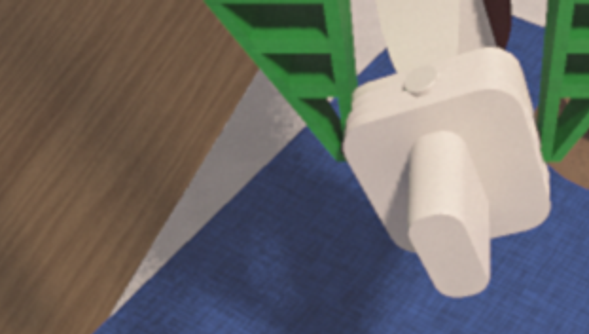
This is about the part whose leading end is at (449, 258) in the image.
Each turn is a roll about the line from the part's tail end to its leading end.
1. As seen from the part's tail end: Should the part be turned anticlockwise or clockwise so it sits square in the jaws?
Anticlockwise
